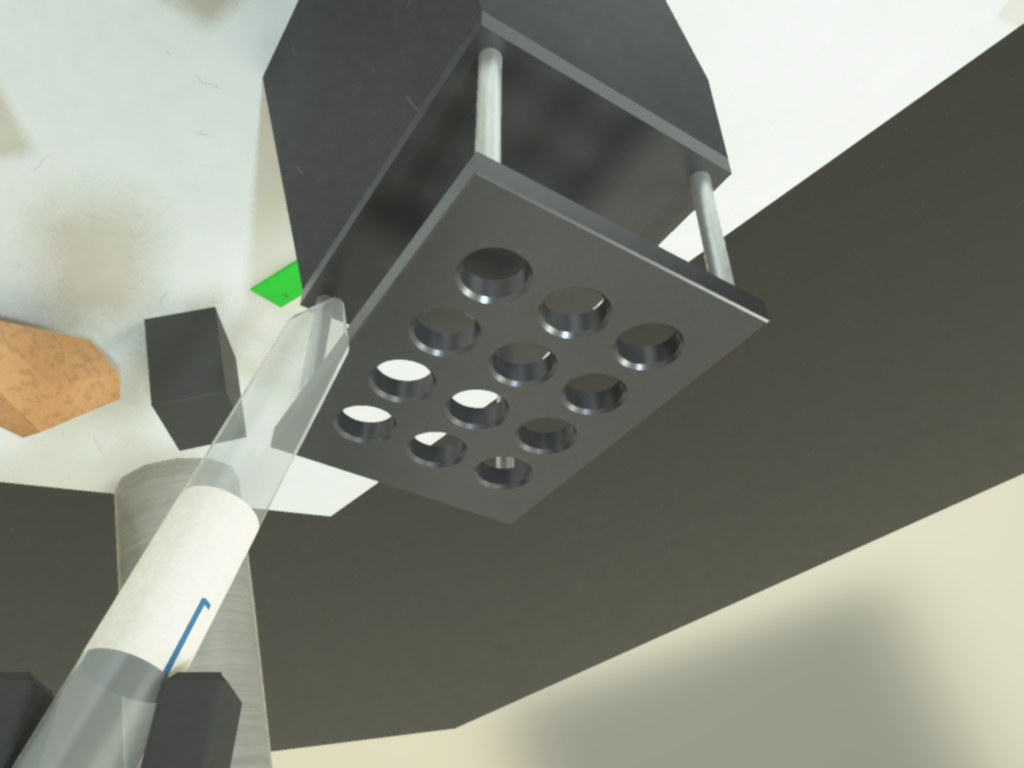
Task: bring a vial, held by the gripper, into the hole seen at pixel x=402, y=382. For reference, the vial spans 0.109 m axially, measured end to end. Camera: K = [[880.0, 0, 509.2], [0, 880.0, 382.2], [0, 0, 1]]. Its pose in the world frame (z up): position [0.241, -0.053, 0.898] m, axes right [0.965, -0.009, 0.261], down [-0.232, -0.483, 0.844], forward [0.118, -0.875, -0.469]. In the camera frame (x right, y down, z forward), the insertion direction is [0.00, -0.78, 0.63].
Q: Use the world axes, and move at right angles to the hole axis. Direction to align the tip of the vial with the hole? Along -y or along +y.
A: -y
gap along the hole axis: 4.0 mm
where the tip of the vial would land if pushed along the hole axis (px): (338, 289)
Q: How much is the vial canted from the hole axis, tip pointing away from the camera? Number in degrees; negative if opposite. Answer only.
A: 7.5
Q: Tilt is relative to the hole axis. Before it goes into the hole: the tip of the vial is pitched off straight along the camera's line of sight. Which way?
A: Away from the lens
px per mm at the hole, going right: 4.5
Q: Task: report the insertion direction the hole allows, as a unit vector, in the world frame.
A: [0.25, -0.17, -0.95]
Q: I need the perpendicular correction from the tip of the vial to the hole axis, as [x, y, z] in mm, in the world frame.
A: [8.0, -28.8, 7.4]
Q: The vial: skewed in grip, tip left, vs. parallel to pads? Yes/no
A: no
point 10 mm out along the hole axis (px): (399, 417)
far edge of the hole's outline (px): (399, 400)
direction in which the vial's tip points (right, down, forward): [0.18, -0.65, 0.74]
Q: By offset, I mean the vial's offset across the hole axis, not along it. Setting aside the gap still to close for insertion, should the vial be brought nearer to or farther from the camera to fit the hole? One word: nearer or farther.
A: farther
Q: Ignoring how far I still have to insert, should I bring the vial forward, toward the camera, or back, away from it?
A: I should bring it back.
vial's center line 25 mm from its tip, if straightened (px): (318, 405)
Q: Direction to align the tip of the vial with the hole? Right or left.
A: right
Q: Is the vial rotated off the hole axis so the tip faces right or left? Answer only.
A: right
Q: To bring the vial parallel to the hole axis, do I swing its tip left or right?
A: left
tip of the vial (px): (336, 304)
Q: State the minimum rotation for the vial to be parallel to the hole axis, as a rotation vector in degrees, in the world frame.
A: [10, 10, 1]
